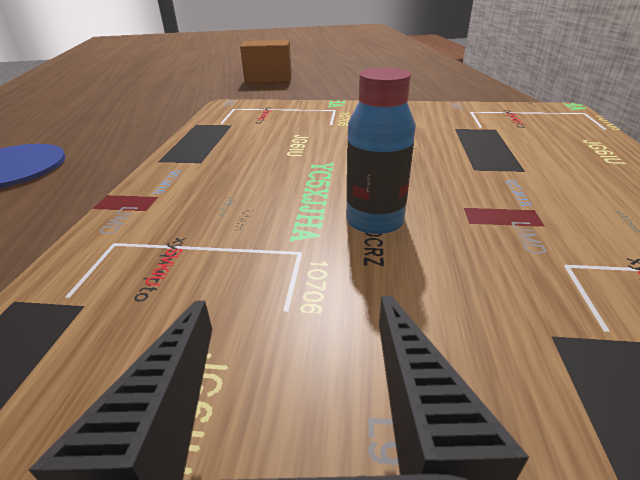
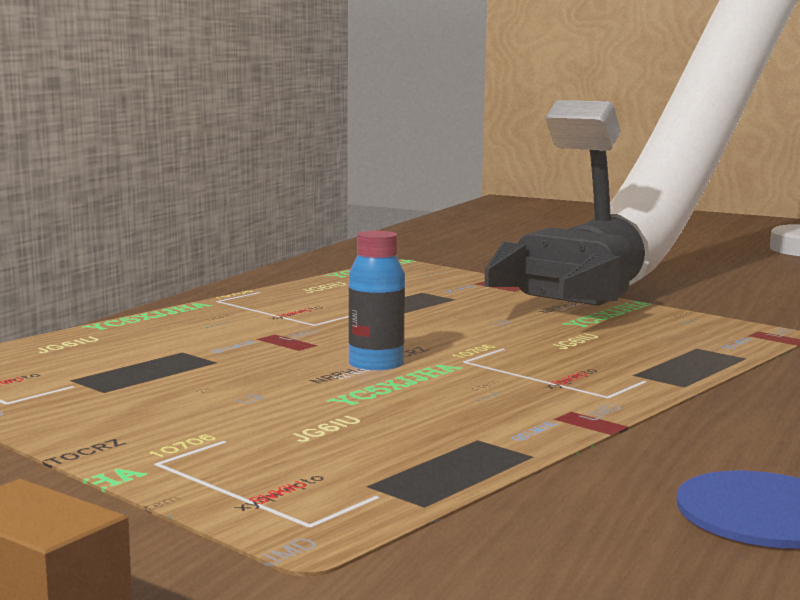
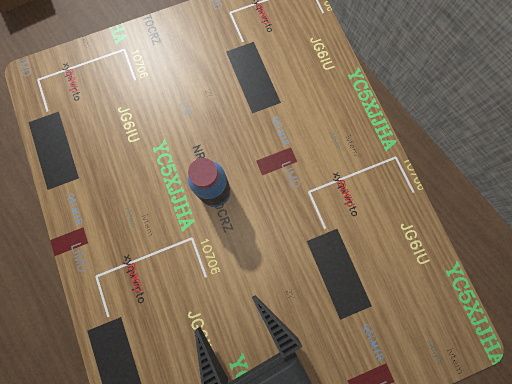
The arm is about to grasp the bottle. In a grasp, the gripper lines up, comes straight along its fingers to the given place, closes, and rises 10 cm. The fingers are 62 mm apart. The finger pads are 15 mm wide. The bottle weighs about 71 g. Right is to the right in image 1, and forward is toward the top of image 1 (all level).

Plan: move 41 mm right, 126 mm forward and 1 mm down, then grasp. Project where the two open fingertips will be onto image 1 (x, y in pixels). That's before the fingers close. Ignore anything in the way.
(320, 165) and (420, 163)

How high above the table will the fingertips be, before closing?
41 mm

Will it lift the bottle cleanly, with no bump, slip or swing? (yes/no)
yes

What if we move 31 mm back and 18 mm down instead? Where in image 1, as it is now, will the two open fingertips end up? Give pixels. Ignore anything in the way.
(198, 423) and (387, 418)

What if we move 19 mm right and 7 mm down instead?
(263, 328) and (430, 323)

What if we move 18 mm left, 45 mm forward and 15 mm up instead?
(185, 216) and (328, 212)

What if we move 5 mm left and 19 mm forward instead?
(208, 280) and (362, 276)
